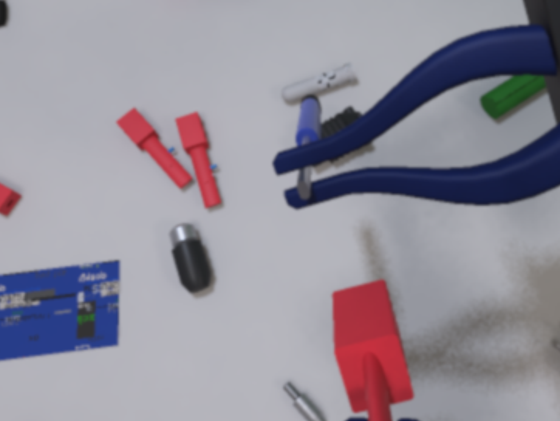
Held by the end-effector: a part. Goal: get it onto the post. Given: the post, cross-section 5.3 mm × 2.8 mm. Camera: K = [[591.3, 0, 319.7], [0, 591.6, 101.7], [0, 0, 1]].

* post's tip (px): [303, 190]
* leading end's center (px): [366, 313]
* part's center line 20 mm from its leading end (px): [372, 361]
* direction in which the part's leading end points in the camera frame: [0.00, -0.20, 0.98]
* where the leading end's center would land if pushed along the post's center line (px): [363, 294]
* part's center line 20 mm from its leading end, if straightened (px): [372, 360]
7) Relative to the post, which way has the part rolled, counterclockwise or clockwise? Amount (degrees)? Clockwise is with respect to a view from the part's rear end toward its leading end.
clockwise, 3°
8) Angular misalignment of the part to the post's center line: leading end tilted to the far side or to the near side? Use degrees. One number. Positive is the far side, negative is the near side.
0
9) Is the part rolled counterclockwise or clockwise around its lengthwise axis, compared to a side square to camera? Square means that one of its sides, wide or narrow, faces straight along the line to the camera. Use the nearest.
counterclockwise
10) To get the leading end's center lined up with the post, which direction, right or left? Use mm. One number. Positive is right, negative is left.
-15
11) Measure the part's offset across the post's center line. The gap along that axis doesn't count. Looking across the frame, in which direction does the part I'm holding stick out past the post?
To the right.
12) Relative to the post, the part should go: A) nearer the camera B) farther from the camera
A
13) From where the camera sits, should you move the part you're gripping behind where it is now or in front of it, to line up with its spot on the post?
In front
